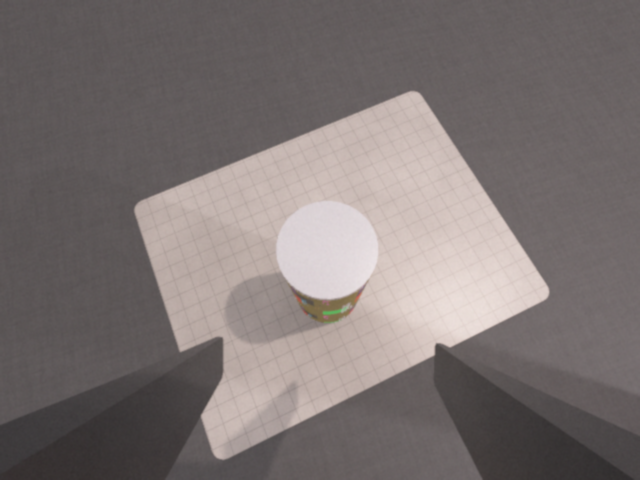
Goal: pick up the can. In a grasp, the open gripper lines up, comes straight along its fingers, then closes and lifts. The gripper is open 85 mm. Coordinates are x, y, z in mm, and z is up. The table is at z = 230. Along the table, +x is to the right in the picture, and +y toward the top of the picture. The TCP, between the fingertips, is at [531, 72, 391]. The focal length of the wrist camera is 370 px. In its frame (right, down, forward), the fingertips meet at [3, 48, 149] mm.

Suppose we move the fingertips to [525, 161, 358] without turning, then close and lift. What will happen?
It slips out as the fingers close.
